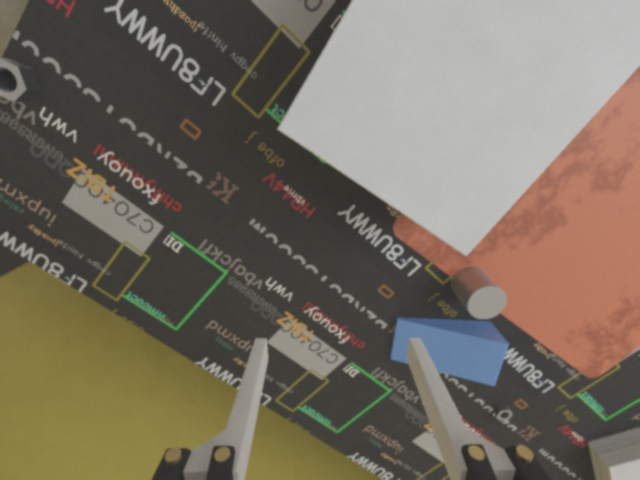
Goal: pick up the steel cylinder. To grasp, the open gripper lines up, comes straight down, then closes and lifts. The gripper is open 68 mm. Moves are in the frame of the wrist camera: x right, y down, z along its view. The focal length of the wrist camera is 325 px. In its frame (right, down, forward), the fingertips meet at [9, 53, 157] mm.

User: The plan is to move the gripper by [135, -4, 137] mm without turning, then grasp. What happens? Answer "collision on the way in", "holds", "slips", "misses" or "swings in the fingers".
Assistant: holds

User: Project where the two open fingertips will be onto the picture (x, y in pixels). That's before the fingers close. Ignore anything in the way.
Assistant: [441, 293] and [516, 293]

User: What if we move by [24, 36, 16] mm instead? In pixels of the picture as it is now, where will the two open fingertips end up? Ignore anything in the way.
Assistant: [316, 407] and [444, 407]

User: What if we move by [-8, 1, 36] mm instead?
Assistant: [263, 330] and [378, 330]
